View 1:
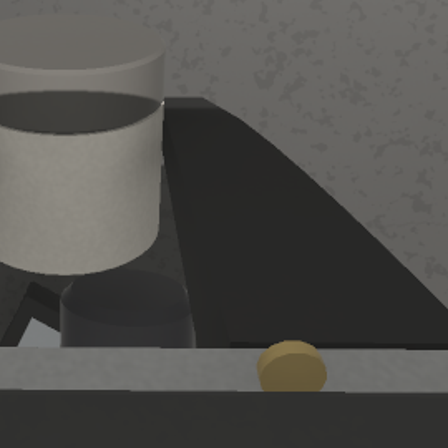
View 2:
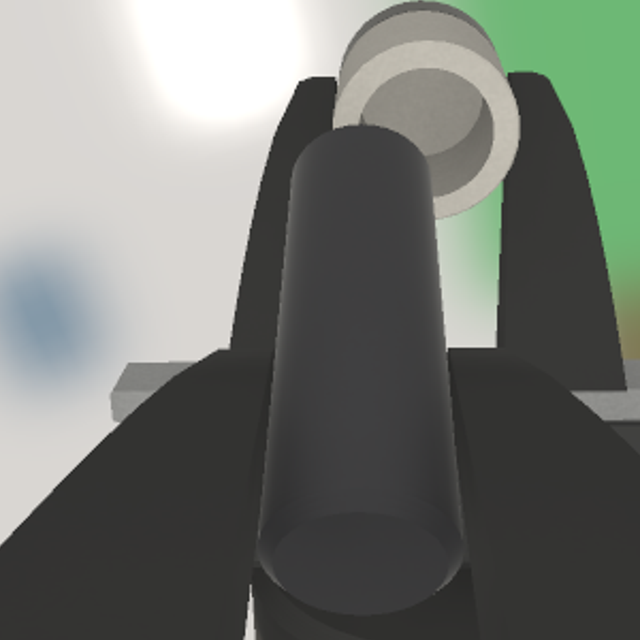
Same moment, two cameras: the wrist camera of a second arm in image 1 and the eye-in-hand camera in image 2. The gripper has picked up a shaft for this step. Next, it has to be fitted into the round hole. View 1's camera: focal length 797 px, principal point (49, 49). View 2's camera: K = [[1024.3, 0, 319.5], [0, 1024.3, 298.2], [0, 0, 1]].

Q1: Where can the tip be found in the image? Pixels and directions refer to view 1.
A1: (127, 288)

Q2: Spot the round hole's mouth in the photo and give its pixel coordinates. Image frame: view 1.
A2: (64, 223)

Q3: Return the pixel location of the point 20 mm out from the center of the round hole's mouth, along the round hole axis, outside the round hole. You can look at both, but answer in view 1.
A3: (64, 338)

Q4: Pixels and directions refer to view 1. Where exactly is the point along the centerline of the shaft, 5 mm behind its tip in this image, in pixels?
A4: (127, 321)

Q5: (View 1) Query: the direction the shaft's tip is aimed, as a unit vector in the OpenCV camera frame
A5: [0.01, -1.00, -0.07]

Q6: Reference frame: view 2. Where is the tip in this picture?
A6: (361, 178)

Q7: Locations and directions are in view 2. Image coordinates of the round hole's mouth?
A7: (425, 135)

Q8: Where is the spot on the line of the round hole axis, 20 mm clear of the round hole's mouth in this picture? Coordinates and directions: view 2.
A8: (431, 185)

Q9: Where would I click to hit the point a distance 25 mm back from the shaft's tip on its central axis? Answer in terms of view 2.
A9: (361, 294)

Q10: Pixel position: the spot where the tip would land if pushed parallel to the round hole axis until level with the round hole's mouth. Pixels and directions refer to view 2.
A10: (362, 157)

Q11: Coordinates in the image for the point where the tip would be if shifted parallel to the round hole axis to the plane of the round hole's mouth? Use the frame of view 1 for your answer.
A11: (129, 235)

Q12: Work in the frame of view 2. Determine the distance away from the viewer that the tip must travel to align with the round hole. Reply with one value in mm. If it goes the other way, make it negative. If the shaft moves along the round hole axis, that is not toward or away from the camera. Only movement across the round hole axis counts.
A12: -3.0

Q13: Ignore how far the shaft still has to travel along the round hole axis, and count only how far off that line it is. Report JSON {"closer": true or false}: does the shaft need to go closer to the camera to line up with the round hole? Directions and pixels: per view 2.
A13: {"closer": true}

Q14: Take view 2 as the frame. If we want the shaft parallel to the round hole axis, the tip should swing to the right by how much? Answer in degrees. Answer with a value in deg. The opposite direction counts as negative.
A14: 0

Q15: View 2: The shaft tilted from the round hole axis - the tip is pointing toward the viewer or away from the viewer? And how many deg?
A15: 13° toward

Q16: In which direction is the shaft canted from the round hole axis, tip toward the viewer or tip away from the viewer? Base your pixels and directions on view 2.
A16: toward

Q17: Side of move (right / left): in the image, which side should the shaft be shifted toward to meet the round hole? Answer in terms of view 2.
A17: Right

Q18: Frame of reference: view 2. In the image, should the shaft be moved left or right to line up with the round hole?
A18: Right

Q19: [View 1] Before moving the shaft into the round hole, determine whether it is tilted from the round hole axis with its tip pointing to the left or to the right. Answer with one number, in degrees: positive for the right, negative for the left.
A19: 0

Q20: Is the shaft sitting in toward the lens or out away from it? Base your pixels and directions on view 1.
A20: in
